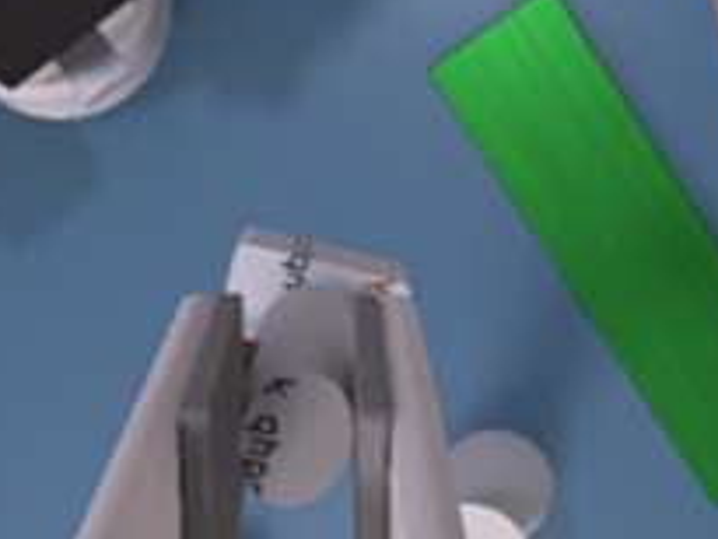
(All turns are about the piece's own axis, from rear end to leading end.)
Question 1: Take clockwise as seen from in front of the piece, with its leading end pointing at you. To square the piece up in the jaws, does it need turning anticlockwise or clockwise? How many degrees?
14 degrees clockwise
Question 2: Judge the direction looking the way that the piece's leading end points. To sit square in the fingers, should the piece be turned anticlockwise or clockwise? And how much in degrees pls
14 degrees anticlockwise
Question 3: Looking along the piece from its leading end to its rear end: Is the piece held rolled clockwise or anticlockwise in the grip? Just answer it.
Anticlockwise
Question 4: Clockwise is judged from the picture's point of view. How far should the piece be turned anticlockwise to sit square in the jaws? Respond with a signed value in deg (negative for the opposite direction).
+14
